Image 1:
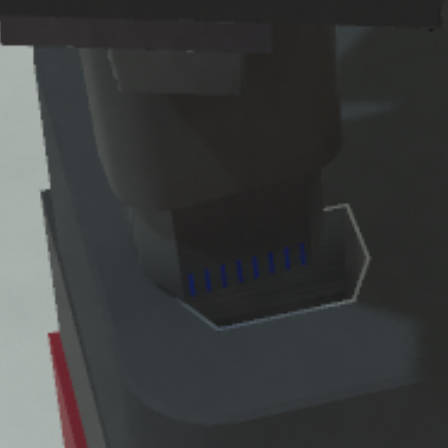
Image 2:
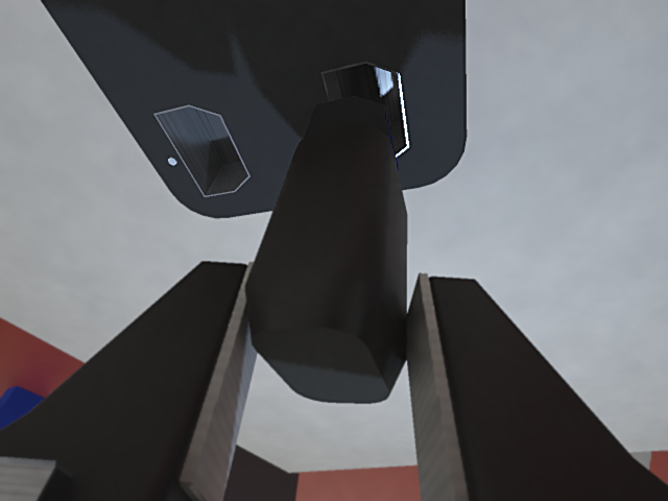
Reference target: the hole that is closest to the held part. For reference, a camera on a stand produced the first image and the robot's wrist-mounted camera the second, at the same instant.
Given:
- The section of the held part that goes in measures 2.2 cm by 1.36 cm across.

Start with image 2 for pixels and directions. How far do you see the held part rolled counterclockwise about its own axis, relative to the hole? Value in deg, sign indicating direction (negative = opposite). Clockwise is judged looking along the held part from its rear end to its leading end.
+3

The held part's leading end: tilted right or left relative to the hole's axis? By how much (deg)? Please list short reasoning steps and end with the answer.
Leading end at (361, 144)
50 mm back along its center line: (327, 356)
If it were straight, that would be at (348, 347)
The difference has a component of 21.6 px left
At about 7.97 px/mm, that's 21.6 / 7.97 = 2.7 mm
Its rear end leans asin(2.7 / 50) = 3° that way, so its leading end points right
Answer: right, 3°

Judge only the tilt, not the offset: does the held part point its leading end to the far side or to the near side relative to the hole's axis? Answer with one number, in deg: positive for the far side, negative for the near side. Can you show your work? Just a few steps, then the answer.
If it were straight, the held part would be seen about 28° from end-on
It's seen about 32° from end-on
Its rear end leans 32 - 28 = 4° to the far side, so its leading end points to the near side
Answer: -4

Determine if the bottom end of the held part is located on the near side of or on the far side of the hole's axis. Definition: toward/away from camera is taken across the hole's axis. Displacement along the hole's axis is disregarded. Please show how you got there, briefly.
Image 2: leading end at (361, 144), hole at (369, 119)
Image 1: leading end at (232, 244), hole at (269, 268)
Let g be the gap along the axis, d the offset away from image 2's camera, and s the offset to the right in image 2
s ≈ -1.4 mm
In image 2 it looks 5.1 mm out along the axis: 0.42 g + 0.91 d + 0.02 s = 5.1
In image 1 it looks 3.0 mm out along the axis: 0.66 g - 0.75 s = 3.0
Solving: g = 3.0 mm, d = 4.3 mm
Answer: far side

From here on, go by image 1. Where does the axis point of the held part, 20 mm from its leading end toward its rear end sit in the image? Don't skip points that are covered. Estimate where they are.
(216, 115)

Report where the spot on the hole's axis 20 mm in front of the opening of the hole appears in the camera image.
(266, 148)

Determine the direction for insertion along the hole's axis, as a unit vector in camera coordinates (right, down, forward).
[0.03, 0.73, 0.69]

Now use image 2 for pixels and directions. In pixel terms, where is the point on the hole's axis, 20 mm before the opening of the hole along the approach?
(367, 170)

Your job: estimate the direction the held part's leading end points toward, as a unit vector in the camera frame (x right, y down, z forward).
[0.14, -0.74, 0.66]

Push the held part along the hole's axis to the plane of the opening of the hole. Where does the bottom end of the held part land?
(361, 138)

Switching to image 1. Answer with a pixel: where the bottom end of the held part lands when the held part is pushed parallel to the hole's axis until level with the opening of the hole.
(233, 260)

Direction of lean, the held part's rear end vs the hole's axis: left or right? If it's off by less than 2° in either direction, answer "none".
left

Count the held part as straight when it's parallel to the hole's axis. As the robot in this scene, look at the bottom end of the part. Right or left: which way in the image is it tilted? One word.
right

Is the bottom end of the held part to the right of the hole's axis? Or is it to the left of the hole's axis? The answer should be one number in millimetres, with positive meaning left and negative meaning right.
+4.3

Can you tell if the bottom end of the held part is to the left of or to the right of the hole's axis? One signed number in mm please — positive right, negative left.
-4.3

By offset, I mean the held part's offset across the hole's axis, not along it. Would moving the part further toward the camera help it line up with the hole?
Yes

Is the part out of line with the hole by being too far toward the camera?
No
